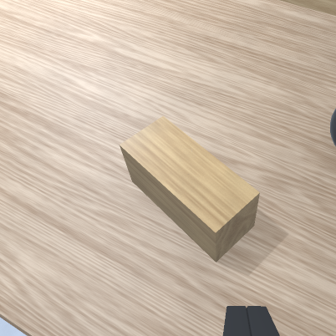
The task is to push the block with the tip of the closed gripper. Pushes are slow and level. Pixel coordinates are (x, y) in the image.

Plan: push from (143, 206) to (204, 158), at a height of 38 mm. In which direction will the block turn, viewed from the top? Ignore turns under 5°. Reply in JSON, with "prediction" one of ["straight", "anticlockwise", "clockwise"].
{"prediction": "clockwise"}
